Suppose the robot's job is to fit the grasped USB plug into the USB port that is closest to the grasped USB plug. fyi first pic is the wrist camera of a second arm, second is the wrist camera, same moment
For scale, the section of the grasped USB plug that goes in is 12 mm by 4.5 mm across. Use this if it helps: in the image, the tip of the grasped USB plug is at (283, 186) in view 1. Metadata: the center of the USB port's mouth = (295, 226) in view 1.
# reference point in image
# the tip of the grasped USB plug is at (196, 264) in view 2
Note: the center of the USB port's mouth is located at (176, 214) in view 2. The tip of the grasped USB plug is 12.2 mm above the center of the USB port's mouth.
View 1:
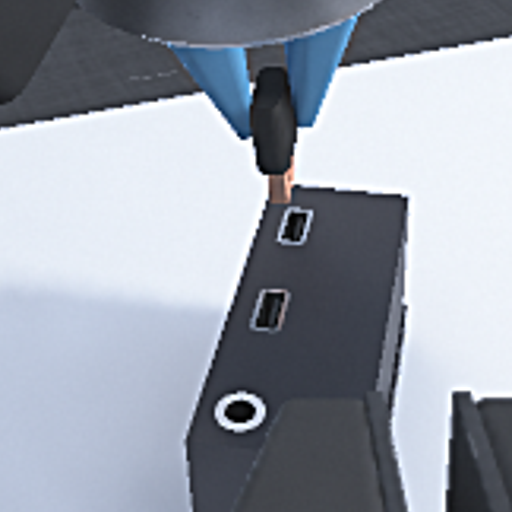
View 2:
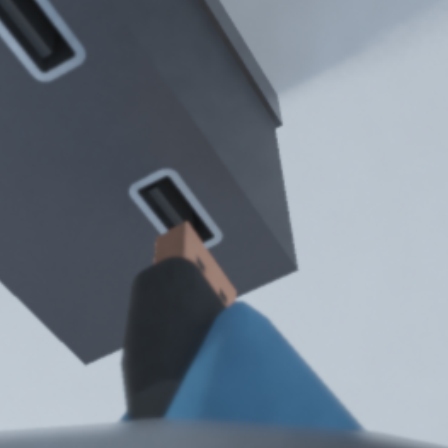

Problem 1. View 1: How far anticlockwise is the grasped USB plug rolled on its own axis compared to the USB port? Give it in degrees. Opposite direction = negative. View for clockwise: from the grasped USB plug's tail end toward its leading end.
1

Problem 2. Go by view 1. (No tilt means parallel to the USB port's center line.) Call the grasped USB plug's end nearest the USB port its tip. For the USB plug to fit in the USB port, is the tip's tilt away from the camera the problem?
Yes

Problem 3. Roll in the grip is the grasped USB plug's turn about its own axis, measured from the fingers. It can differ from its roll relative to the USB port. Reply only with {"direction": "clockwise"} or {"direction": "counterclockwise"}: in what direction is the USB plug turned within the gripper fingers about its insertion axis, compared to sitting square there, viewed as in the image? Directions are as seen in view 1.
{"direction": "clockwise"}

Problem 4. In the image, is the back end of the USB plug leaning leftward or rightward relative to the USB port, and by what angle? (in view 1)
Leftward, 5°
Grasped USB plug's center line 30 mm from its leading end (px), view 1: (269, 96)
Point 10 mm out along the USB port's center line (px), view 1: (294, 194)
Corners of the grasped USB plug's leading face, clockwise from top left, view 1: (278, 169), (295, 170), (288, 204), (270, 203)
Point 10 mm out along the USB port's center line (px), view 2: (177, 262)
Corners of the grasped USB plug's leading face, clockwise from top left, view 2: (155, 236), (186, 219), (236, 291), (206, 306)
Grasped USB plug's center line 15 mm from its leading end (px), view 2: (194, 333)
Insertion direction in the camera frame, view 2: [-0.07, -0.66, 0.75]
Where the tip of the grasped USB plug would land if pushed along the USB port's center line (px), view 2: (194, 205)
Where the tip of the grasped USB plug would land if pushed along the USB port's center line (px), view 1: (284, 225)

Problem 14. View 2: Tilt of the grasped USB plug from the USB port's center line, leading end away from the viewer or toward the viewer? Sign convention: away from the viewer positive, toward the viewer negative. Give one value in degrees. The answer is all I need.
10
